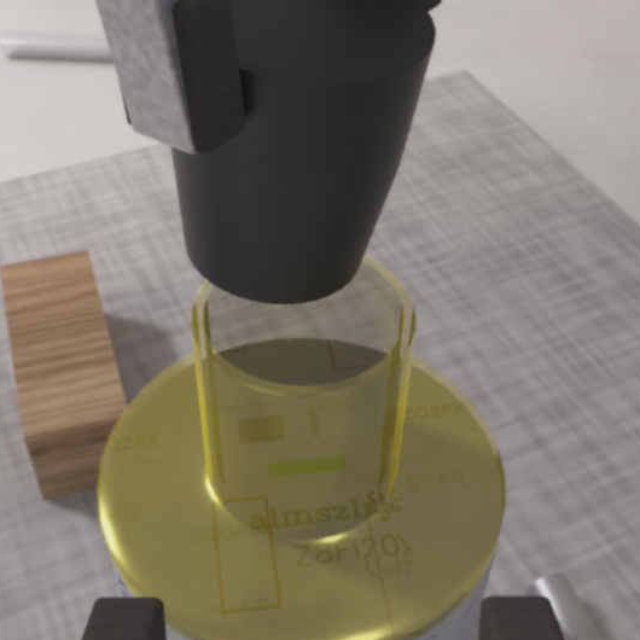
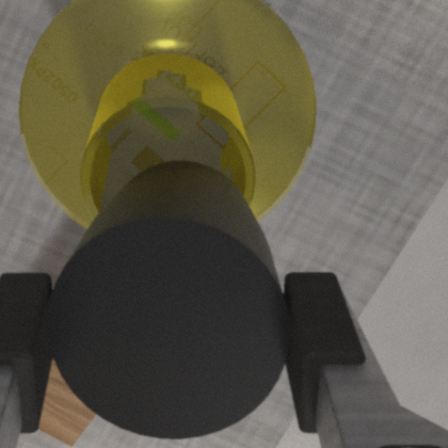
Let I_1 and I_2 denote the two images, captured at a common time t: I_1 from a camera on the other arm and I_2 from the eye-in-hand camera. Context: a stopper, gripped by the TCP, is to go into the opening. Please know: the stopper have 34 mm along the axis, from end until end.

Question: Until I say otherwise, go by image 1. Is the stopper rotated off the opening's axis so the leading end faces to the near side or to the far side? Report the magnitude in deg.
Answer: Near side, 1 deg
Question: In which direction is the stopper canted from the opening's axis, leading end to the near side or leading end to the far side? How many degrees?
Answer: Near side, 1 deg
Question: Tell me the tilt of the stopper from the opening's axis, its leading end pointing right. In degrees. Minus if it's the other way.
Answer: -6
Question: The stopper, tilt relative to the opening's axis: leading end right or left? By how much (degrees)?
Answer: Left, 6 deg
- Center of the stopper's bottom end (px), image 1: (274, 244)
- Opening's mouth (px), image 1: (303, 311)
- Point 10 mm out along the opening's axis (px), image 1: (304, 260)
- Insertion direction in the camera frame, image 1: [-0.01, 0.70, 0.72]
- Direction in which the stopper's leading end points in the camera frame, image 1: [-0.12, 0.70, 0.70]
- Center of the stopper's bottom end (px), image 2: (181, 228)
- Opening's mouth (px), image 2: (167, 181)
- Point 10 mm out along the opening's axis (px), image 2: (167, 203)
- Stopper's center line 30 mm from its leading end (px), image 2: (169, 314)
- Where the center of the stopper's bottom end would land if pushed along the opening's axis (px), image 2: (180, 198)
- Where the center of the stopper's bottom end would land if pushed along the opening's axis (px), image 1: (275, 310)
